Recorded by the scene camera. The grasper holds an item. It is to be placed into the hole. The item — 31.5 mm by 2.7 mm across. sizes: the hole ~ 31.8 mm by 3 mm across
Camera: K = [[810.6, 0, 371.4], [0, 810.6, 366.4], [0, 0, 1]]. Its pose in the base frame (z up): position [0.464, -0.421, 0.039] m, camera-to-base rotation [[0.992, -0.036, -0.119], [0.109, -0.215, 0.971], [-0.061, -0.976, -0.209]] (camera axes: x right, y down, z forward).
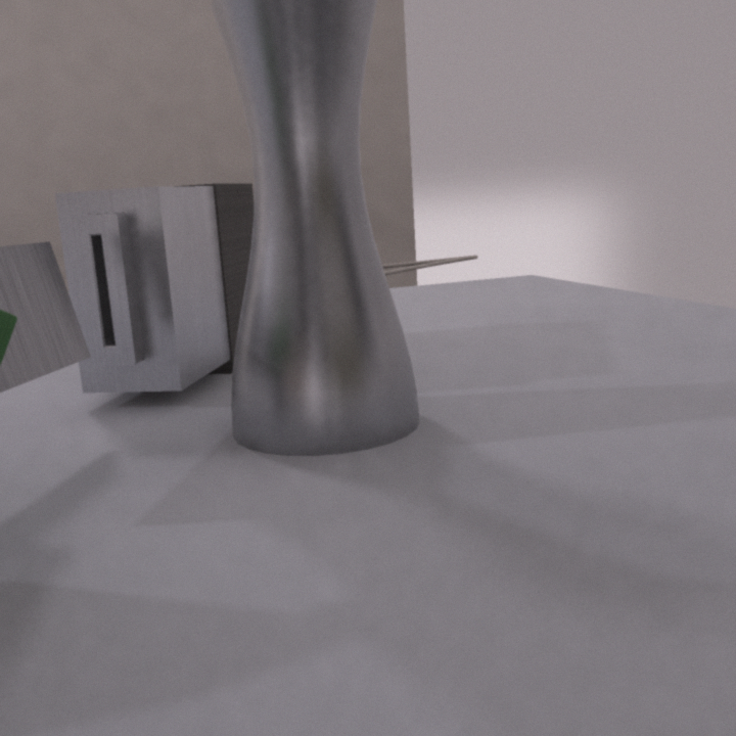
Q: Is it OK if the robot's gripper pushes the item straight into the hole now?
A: Not yet. Roll the item 13 degrees clockwise, as seen from its rear end. Then push it straight in.

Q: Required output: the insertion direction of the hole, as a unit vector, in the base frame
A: [0.04, 1.00, 0.00]

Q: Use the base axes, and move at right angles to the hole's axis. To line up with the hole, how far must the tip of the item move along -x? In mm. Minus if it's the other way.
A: 0

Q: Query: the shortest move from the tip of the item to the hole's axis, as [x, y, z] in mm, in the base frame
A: [0.0, 0.0, 0.0]
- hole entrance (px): (102, 291)
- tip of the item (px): (66, 301)
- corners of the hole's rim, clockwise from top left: (90, 235), (100, 235), (114, 346), (104, 346)
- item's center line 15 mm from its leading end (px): (34, 309)
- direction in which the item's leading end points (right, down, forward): [0.16, -0.20, 0.97]
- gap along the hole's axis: 20 mm
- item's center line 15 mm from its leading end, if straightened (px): (34, 309)
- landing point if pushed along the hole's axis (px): (102, 291)
